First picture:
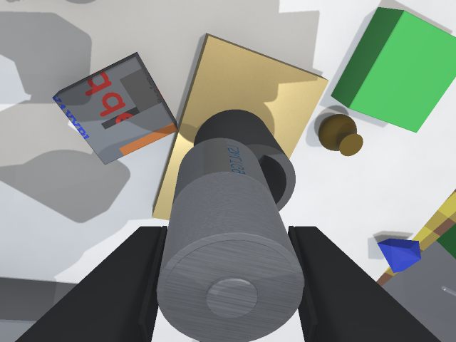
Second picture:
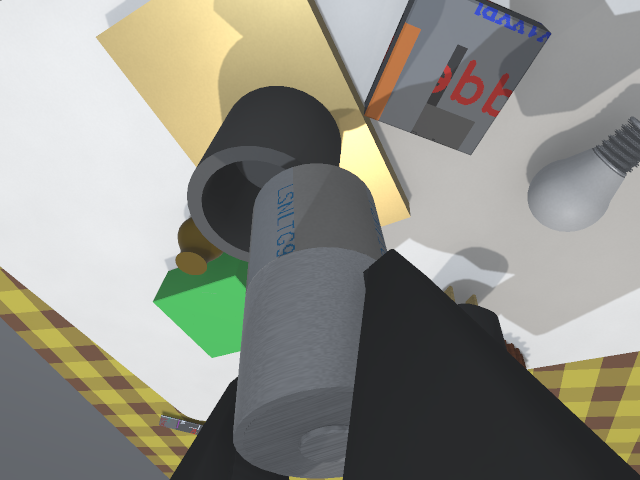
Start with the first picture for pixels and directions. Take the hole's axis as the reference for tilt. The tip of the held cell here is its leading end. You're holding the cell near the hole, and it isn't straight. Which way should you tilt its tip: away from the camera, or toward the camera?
toward
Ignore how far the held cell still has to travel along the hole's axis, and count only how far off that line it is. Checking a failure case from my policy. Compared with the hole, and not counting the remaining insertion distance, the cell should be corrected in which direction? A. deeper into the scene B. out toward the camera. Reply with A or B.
A
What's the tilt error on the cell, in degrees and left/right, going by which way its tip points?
4° right
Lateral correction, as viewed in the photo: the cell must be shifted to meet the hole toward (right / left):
Right
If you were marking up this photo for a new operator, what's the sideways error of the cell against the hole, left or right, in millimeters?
Left, 10 mm
